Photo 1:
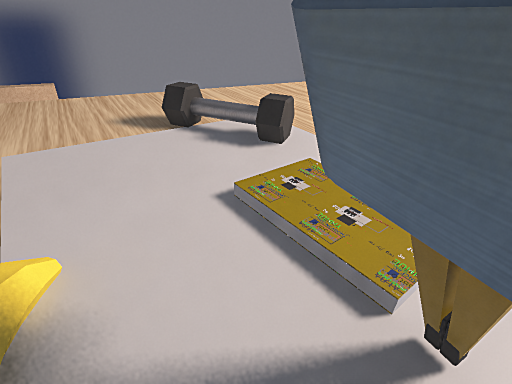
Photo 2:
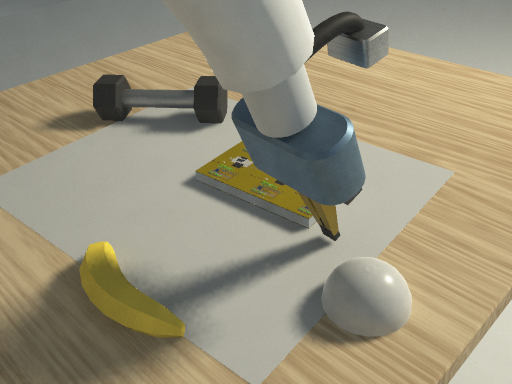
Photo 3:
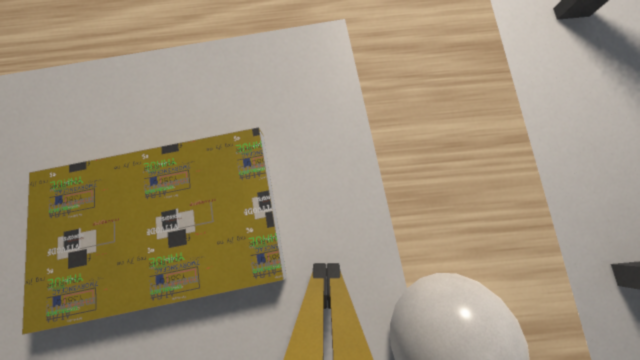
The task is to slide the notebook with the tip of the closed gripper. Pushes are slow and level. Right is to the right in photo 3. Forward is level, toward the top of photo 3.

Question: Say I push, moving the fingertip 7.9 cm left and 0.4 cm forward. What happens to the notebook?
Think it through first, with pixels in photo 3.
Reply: The push goes from [326, 269] to [195, 261].
In photo 3, it goes mostly left.
The center of mass is at [156, 223].
The push's line passes below the center of mass.
Pushing left, below the center of mass, turns it clockwise.
Answer: It slides, and turns clockwise by about 15° (seen from above).
